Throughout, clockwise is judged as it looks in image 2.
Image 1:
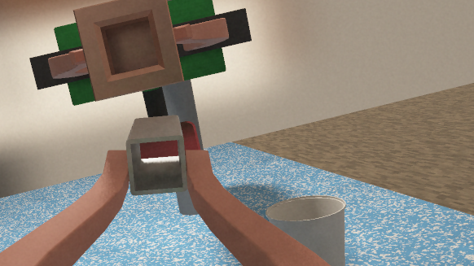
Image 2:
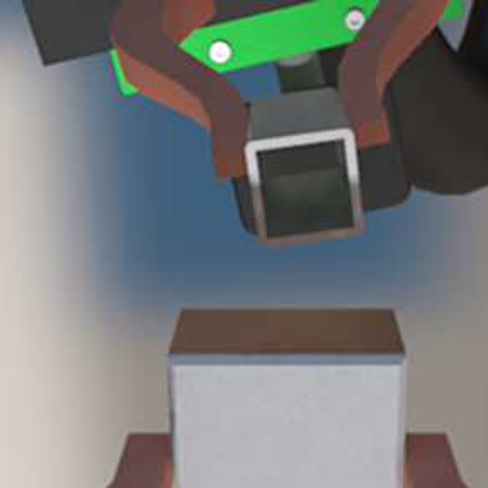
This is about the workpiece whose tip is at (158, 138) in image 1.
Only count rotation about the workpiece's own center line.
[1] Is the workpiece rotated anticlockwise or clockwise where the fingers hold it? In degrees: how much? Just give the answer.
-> Clockwise, 5 degrees
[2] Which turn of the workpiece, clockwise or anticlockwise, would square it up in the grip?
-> Anticlockwise
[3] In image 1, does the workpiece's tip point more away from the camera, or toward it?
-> Away
